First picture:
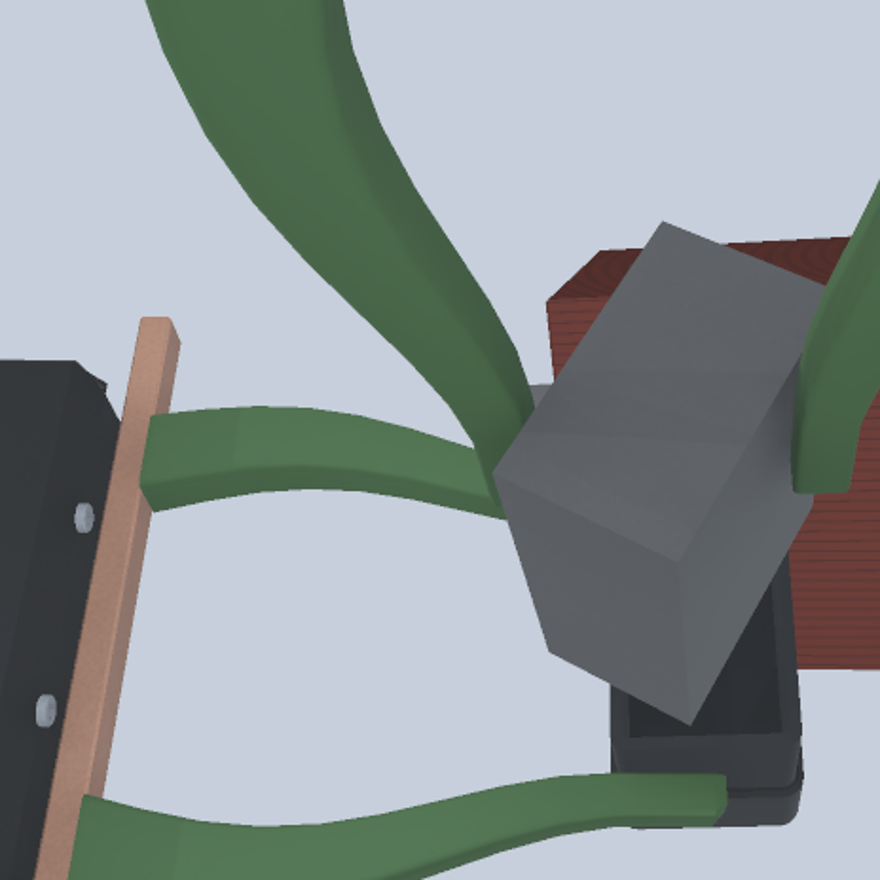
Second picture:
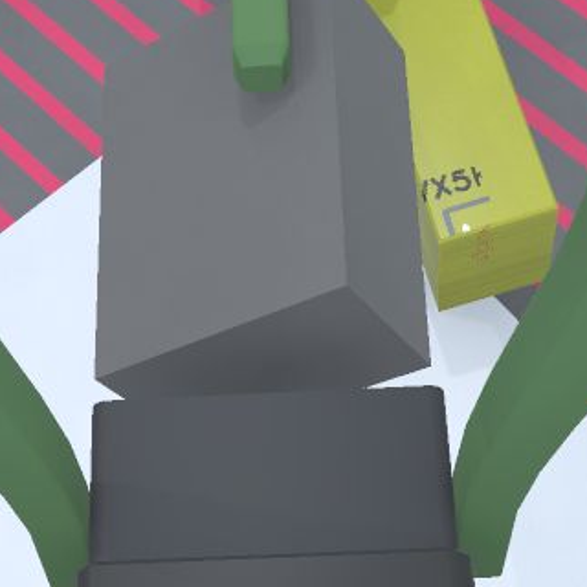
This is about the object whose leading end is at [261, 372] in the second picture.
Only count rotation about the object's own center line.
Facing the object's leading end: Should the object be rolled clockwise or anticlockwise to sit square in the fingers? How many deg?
Clockwise, 30.2 degrees
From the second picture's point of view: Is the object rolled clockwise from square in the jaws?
No
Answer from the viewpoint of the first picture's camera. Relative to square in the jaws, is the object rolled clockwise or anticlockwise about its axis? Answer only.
Clockwise
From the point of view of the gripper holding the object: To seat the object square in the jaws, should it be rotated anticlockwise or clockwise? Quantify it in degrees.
Anticlockwise, 30.2 degrees
